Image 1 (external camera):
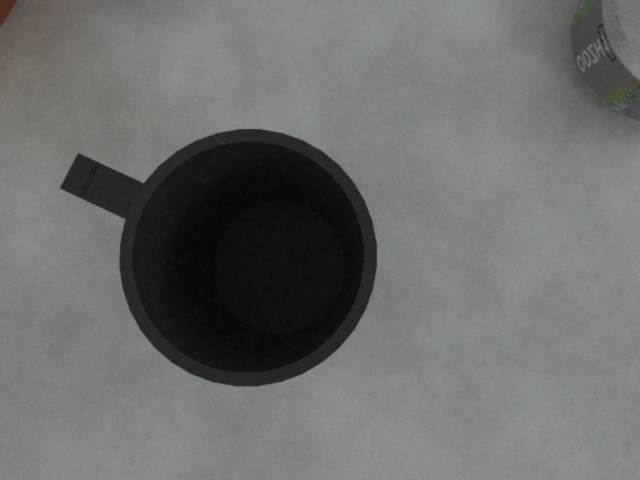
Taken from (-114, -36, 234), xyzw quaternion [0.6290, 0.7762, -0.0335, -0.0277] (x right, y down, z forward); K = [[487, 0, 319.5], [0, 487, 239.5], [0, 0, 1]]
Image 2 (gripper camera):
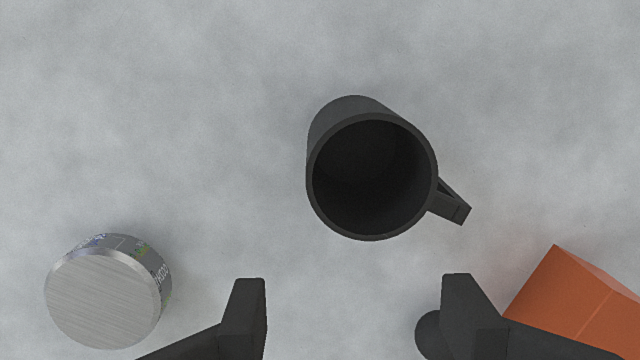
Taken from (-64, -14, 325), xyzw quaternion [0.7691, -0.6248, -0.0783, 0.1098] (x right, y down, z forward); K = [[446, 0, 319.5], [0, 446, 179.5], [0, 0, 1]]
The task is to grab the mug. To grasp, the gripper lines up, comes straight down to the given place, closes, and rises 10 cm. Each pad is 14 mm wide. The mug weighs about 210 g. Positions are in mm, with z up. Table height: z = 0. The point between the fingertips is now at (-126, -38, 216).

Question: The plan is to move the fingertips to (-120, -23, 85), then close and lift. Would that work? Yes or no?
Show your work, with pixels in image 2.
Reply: Open fingertips: (264, 163) and (351, 161)
Their height above the table: 85 mm
Way in: clear.
The fingers overlap it by 19 mm from their tips.
Width at the pads: 5 mm
Once gripped, the pads press on it about 5° from head-on.
Weight: about 210 g
Center of mass: (369, 159), 39 mm horizontally from the middle of where it's gripped
The pads can hold that.
Answer: Yes
